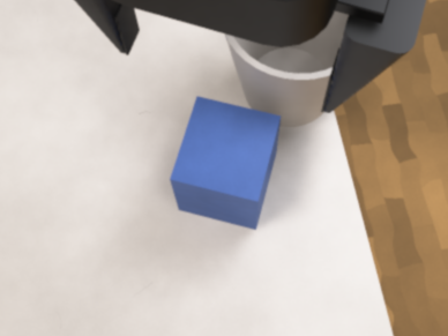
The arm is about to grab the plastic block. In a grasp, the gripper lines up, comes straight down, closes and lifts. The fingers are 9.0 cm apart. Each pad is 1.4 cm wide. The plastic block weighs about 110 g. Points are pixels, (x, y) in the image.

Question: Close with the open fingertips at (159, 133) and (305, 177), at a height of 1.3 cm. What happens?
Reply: It's held firmly, and lifts cleanly.
